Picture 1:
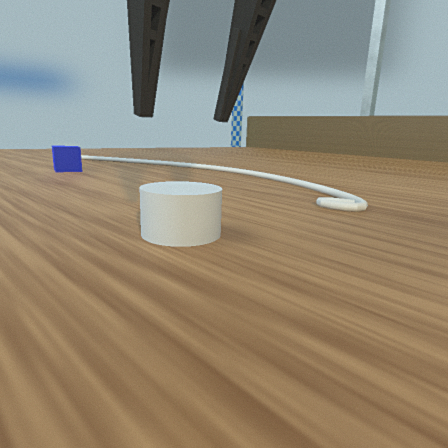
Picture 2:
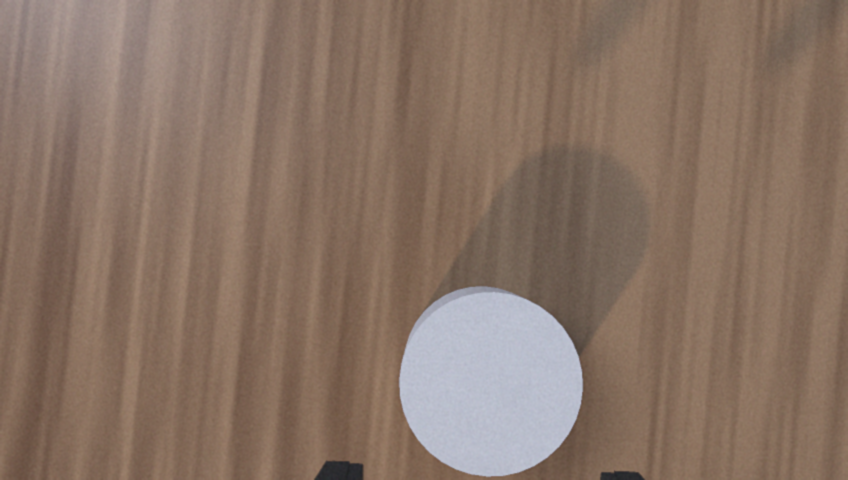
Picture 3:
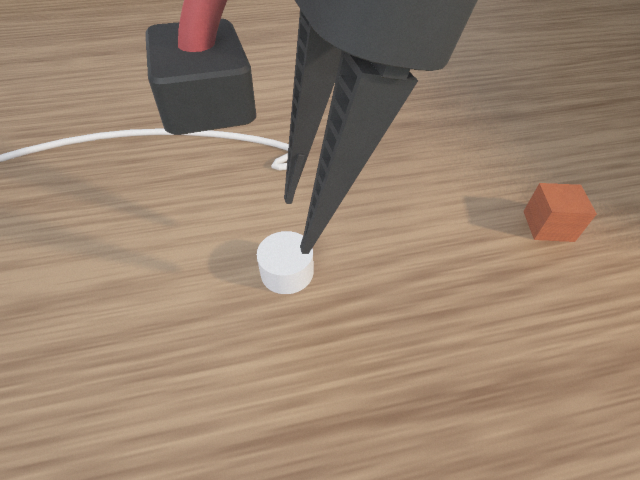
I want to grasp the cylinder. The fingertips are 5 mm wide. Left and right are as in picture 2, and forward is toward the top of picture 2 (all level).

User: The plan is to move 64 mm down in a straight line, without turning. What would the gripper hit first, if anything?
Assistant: The cylinder
